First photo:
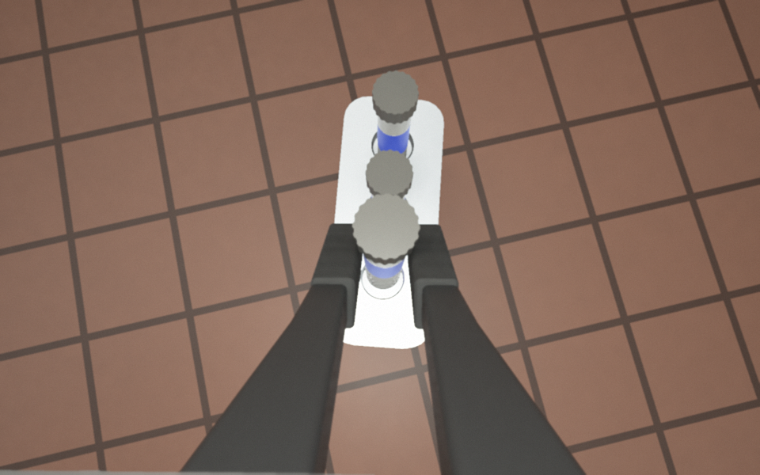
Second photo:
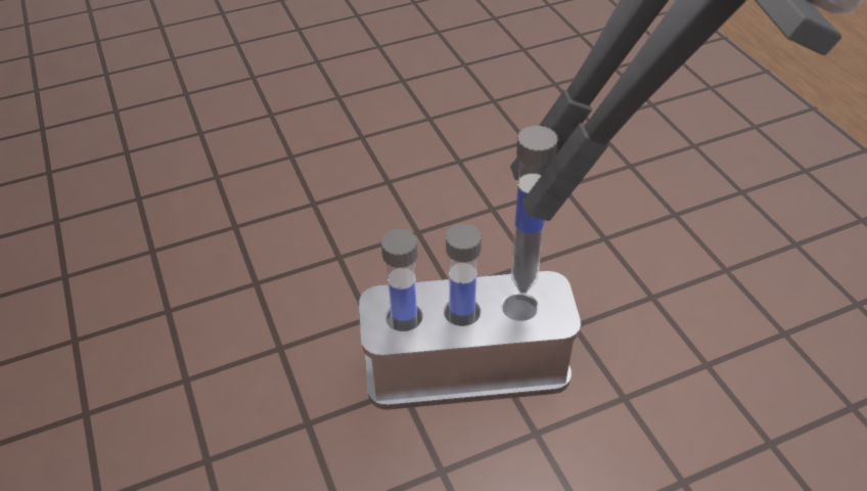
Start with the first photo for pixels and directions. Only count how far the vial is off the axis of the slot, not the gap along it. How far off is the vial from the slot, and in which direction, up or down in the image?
0.7 mm down

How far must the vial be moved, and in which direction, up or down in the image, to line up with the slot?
0.7 mm up
